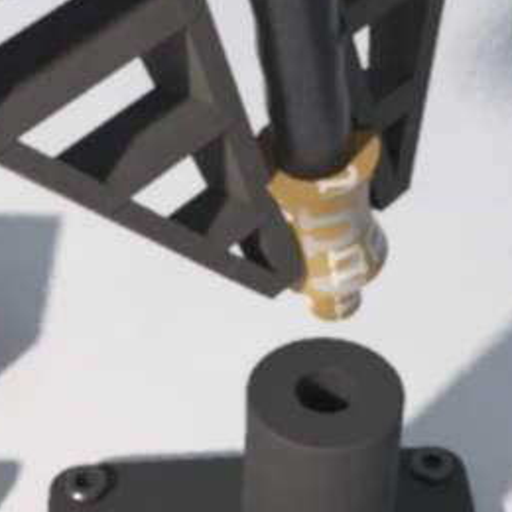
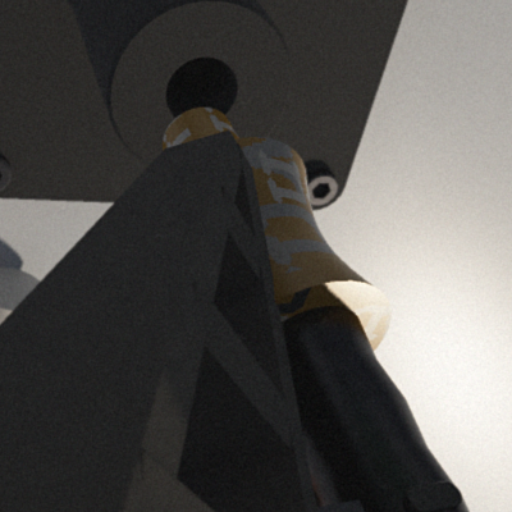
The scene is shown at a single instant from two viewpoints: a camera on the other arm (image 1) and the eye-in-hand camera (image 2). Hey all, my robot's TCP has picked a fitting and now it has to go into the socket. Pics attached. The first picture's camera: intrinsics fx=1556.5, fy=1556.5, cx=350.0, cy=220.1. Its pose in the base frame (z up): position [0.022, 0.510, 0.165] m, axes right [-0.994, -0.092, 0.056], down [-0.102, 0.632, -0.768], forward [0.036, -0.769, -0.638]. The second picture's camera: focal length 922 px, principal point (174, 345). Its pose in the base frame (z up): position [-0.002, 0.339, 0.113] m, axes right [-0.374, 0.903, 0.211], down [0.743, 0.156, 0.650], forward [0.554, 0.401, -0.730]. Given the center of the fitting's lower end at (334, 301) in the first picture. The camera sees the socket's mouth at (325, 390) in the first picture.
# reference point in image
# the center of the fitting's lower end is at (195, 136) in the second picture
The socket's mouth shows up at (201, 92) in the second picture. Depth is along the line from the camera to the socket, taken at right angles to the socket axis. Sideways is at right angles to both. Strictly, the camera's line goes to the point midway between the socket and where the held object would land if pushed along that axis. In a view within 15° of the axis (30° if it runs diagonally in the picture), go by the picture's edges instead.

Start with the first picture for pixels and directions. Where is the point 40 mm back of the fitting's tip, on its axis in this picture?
(301, 56)
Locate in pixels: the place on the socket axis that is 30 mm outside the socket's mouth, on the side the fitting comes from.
(338, 202)
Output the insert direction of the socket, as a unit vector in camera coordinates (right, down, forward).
[-0.06, 0.77, 0.64]
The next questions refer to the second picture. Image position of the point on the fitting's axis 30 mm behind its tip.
(326, 386)
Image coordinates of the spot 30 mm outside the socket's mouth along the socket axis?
(288, 260)
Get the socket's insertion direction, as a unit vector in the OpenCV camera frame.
[-0.21, -0.65, 0.73]
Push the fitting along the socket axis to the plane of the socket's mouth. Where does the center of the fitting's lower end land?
(169, 81)
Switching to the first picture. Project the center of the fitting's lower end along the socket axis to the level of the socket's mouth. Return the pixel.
(330, 369)
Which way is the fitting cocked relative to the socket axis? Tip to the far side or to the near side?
far side
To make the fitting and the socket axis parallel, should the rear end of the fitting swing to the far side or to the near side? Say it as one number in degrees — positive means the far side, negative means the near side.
+9
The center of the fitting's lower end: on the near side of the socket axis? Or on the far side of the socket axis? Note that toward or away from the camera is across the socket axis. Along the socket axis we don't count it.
far side
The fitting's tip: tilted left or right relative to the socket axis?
right
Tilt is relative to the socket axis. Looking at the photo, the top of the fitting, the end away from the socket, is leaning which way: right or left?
left
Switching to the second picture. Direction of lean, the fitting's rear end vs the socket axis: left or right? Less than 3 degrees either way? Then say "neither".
neither
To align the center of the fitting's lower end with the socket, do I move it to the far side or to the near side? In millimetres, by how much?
far side, 3 mm
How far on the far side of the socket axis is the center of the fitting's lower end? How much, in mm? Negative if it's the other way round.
-3
